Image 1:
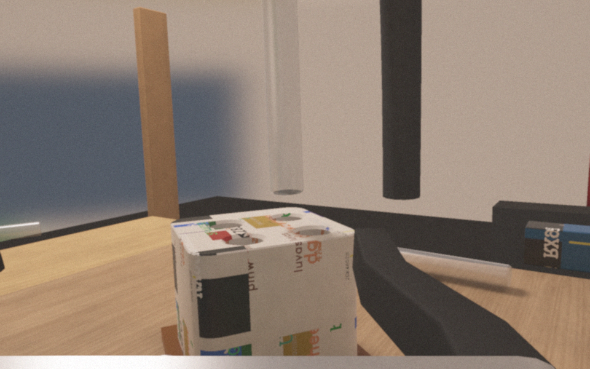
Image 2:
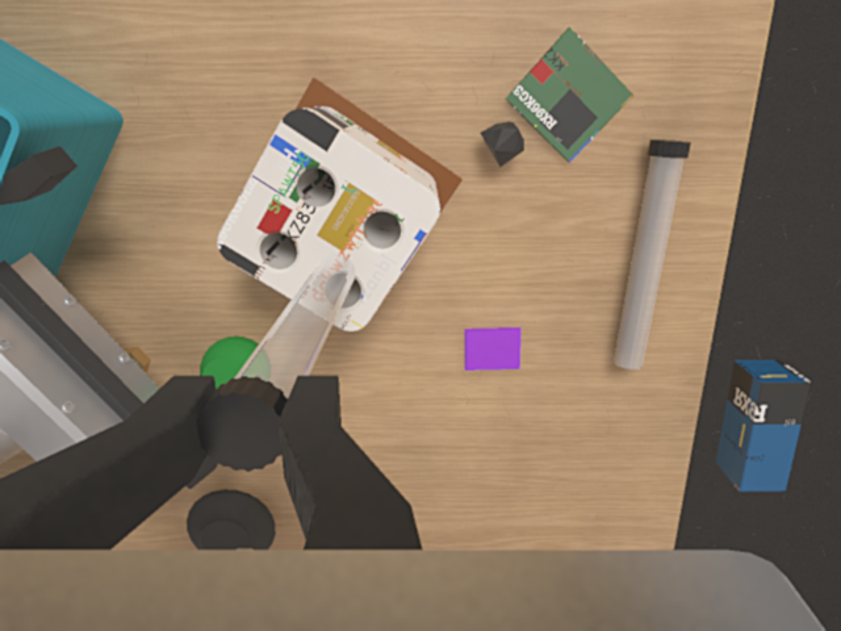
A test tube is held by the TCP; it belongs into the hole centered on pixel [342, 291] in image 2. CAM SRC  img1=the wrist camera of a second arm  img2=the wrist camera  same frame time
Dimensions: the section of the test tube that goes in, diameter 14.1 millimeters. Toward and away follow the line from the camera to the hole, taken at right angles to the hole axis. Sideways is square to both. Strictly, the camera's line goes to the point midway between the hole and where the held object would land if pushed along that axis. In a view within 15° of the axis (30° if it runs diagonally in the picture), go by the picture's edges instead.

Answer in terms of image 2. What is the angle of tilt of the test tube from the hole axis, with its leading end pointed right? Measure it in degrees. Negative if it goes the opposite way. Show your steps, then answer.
Leading end at (336, 270)
50 mm back along its center line: (307, 319)
If it were straight, that would be at (313, 318)
The difference has a component of 4.6 px left
At about 3.52 px/mm, that's 4.6 / 3.52 = 1.3 mm
Its back end leans asin(1.3 / 50) = 1° that way, so its leading end points right
Answer: 1
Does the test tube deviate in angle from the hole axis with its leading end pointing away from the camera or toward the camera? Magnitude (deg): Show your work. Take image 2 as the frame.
If it were straight, the test tube would be seen about 18° from end-on
It's seen about 19° from end-on
Its back end leans 19 - 18 = 1° away from the camera, so its leading end points toward the camera
Answer: 1° toward
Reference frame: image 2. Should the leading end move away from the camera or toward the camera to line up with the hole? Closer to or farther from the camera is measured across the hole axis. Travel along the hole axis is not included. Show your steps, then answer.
Image 2: leading end at (336, 270), hole at (342, 291)
Image 1: leading end at (287, 192), hole at (313, 230)
Let g be the gap along the axis, d the offset away from image 2's camera, and s the offset to the right in image 2
s ≈ -5.2 mm
In image 2 it looks -6.3 mm out along the axis: 0.33 g + 0.94 d + 0.03 s = -6.3
In image 1 it looks 16.2 mm out along the axis: 0.97 g - 0.2 d + 0.13 s = 16.2
Solving: g = 15.0 mm, d = -11.8 mm
Answer: away
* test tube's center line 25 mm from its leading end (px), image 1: (284, 132)
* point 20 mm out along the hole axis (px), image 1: (312, 181)
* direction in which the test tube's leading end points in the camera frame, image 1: [0.04, 0.99, 0.17]
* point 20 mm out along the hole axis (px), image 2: (335, 308)
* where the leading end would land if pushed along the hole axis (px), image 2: (341, 260)
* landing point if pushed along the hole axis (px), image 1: (288, 226)
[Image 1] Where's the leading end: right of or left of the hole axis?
left
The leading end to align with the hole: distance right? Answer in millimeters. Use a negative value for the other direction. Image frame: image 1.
10.5
